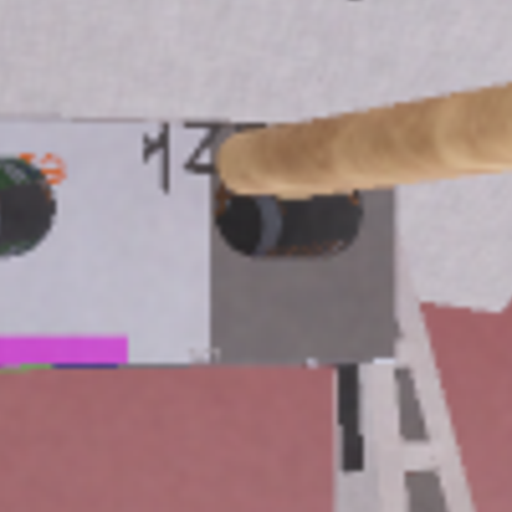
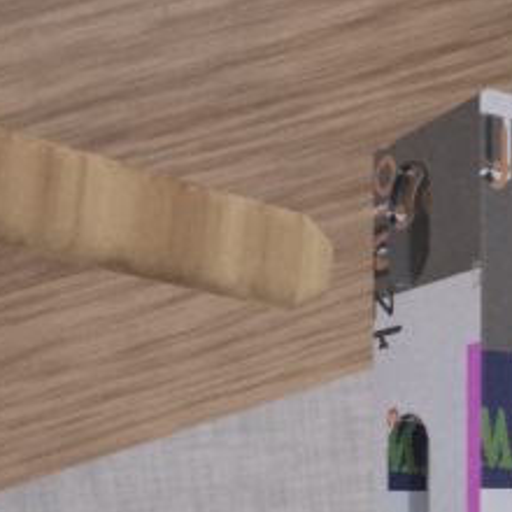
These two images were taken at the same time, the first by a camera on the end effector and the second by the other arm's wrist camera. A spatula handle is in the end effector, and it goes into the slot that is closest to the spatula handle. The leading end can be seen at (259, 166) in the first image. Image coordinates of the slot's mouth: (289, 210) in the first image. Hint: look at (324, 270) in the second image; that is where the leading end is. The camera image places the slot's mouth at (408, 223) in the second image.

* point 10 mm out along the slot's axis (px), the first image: (320, 205)
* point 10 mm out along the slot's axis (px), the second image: (342, 213)
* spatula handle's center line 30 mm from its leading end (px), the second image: (97, 212)
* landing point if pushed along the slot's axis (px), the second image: (392, 279)
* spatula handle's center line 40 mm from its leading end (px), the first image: (447, 138)
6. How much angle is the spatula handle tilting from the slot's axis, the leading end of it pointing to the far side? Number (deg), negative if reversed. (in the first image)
-6.2
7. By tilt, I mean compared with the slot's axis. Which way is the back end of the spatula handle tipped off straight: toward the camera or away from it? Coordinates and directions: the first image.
The back end is tipped away from the camera.
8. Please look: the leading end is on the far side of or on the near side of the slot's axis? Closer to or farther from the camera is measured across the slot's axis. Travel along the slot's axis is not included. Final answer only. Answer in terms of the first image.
near side
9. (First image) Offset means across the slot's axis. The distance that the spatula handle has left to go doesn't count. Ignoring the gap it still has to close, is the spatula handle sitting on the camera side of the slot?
Yes
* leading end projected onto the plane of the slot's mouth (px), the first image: (228, 173)
